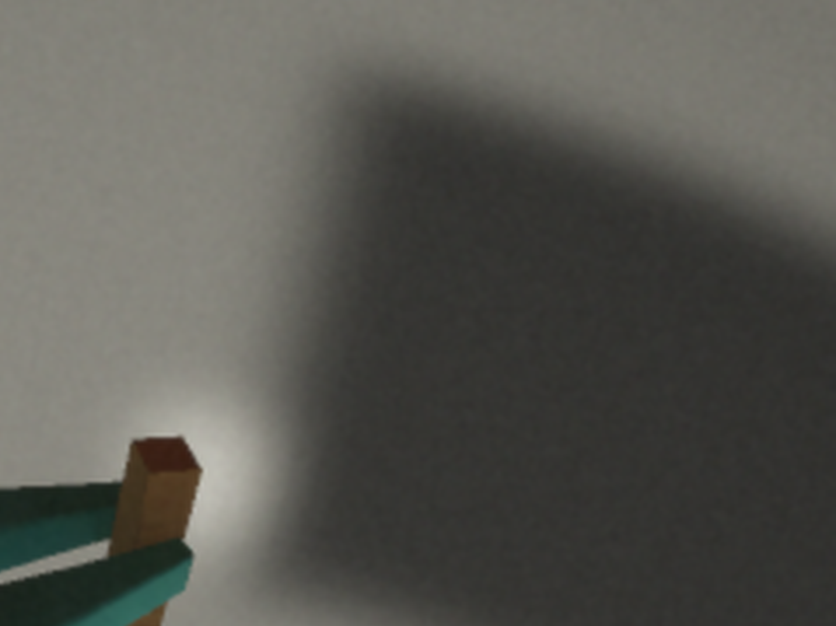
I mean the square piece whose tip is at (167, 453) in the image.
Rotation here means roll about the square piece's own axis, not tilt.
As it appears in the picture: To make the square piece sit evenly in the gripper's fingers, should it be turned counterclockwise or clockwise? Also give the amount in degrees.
13° counterclockwise

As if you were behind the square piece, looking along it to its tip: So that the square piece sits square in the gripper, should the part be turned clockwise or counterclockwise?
Clockwise

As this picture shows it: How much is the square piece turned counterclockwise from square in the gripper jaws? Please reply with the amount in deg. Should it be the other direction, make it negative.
-13
